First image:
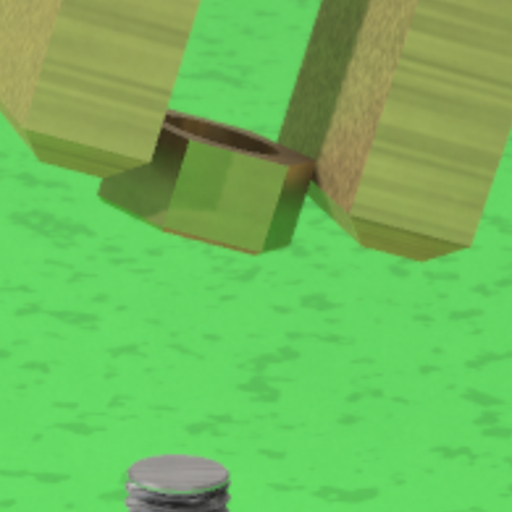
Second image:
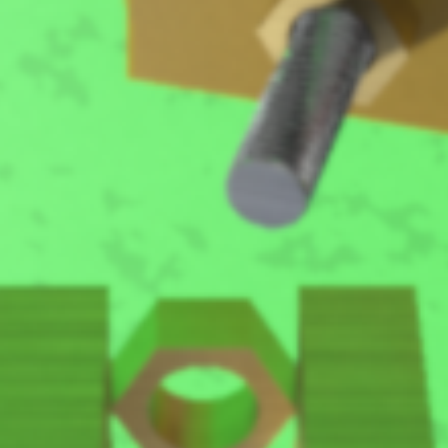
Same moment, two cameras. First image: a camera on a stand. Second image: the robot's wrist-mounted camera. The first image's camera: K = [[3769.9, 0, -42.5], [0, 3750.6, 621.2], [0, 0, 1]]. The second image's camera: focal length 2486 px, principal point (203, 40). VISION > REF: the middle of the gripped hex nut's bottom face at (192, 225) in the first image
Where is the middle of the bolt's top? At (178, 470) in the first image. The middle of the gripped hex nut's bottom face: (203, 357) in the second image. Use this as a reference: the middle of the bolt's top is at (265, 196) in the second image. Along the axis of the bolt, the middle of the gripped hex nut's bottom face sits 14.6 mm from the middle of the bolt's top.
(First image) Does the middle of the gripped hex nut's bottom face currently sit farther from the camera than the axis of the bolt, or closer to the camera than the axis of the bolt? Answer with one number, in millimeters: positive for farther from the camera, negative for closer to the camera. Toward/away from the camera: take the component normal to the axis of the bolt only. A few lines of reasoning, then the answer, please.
The first image: leading end at (192, 225), bolt at (178, 470)
The second image: leading end at (203, 357), bolt at (265, 196)
Let g be the gap along the axis, d the offset away from the first image's camera, and s the offset to the right in the first image
s ≈ 0.4 mm
In the first image it looks 13.3 mm out along the axis: 0.94 g + 0.33 d = 13.3
In the second image it looks 10.5 mm out along the axis: 0.65 g - 0.76 d - 0.09 s = 10.5
Solving: g = 14.6 mm, d = -1.4 mm
Answer: -1.4
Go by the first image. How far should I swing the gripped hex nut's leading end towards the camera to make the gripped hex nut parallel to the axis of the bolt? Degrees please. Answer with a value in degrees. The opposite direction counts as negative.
-6
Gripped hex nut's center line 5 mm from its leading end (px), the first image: (220, 136)
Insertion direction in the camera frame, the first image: [-0.01, 0.93, 0.37]
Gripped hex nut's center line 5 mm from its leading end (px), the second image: (203, 410)
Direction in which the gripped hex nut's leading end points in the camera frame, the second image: [0.00, -0.52, 0.85]
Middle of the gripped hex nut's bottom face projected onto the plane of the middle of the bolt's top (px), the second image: (265, 214)
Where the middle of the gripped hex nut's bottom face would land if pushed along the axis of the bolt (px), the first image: (184, 479)
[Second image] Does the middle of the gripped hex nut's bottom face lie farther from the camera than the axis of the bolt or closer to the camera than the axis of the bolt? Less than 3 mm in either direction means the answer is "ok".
ok
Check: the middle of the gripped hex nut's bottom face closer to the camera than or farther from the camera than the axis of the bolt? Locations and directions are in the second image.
Farther
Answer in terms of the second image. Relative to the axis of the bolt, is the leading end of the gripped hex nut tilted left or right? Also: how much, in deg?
15 degrees left
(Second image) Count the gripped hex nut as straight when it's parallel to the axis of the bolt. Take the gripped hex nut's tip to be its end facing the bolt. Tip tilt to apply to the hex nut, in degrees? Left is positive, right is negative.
-15°
